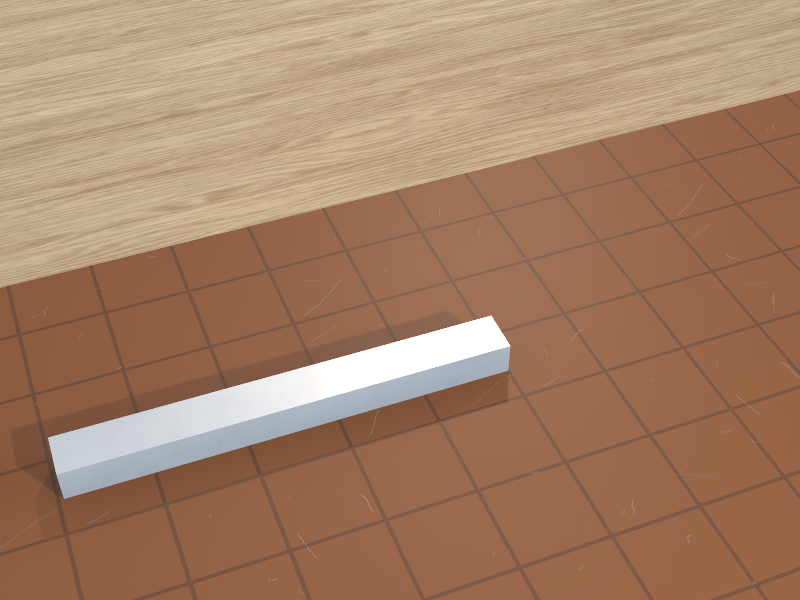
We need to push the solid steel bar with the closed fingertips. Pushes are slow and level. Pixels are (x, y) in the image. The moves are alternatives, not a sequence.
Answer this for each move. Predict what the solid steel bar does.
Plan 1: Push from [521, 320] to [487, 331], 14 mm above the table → It slides along with almost no turn.
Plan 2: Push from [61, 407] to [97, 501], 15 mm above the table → It slides, and turns counterclockwise by about 20° (seen from above).
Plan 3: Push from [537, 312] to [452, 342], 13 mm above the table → It slides along with almost no turn.
